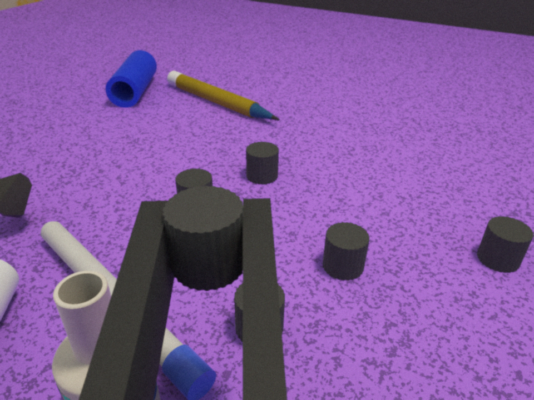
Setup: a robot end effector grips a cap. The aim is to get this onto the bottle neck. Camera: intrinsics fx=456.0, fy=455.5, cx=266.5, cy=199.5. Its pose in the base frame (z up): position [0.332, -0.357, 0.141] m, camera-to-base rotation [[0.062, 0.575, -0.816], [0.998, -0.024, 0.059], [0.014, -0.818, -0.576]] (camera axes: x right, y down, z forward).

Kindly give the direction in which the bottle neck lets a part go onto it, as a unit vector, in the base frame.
[0.00, 0.00, -1.00]
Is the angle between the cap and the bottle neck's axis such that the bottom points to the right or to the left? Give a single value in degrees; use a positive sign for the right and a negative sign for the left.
1
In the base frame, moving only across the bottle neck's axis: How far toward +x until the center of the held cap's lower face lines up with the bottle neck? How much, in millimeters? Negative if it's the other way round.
4
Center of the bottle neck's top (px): [80, 288]
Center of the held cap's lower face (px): [208, 264]
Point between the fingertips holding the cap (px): [209, 228]
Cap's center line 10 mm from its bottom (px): [205, 230]
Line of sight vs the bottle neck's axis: 48°
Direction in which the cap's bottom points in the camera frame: [0.00, 0.82, 0.58]
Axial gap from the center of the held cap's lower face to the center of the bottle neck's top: 2 mm
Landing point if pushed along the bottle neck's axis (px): [209, 270]
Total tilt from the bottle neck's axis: 1°
